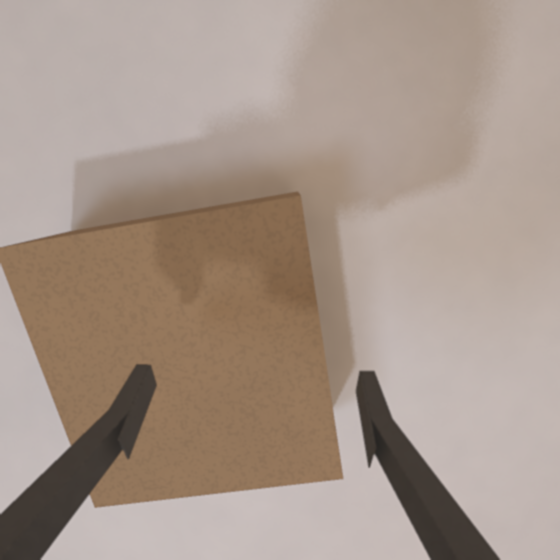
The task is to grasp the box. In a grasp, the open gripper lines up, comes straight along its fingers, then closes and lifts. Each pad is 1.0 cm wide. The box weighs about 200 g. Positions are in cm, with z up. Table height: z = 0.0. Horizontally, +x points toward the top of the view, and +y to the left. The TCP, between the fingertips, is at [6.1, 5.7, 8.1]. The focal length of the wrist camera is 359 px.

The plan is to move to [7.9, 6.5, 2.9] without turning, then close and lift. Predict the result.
A finger hits the box on the way in.

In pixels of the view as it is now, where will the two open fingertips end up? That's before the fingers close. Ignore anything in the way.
[175, 279] and [321, 283]

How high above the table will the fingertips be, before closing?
2.9 cm

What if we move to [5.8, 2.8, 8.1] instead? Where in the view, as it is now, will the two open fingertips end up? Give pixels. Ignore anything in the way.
[241, 385] and [444, 391]

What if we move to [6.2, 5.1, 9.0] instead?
[164, 388] and [385, 394]

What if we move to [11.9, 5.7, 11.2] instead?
[71, 204] and [402, 210]
